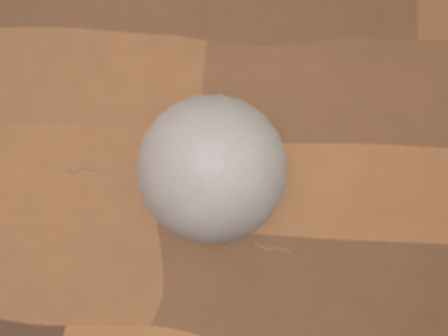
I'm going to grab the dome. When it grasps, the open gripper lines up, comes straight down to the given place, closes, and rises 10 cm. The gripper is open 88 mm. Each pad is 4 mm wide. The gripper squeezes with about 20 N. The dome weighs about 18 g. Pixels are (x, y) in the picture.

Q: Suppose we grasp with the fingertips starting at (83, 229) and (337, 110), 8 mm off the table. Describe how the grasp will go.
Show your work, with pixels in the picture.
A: Way in: clear.
The fingers overlap it by 17 mm from their tips.
Width at the pads: 45 mm
Once gripped, the pads press on it about 20° from head-on.
Weight: about 18 g
Center of mass: (213, 168), 1 mm horizontally from the middle of where it's gripped
The pads can hold that.
Answer: It's held firmly, and lifts cleanly.
